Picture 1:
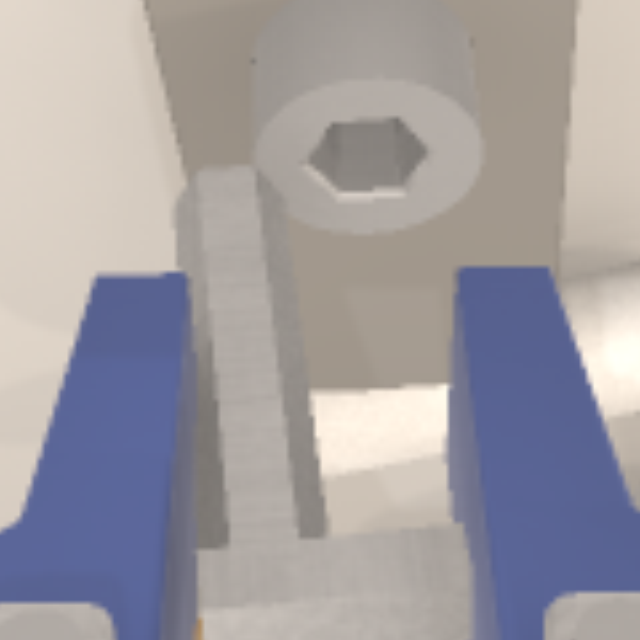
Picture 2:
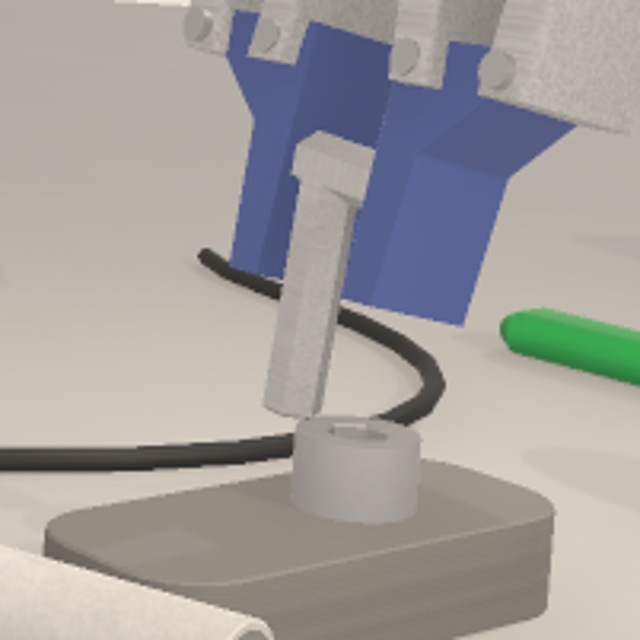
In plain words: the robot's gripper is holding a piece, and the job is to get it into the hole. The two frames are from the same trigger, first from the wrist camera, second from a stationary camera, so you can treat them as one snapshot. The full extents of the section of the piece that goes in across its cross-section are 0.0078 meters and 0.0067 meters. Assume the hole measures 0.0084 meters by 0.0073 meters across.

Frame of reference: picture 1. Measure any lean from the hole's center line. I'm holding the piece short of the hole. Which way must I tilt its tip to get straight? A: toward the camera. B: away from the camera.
A

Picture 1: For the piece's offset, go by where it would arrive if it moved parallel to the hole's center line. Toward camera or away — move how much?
2.8 mm toward the camera.

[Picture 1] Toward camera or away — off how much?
2.8 mm away from the camera.

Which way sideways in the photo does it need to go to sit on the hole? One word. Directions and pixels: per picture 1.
right

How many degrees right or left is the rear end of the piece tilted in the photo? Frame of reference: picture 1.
5° right.
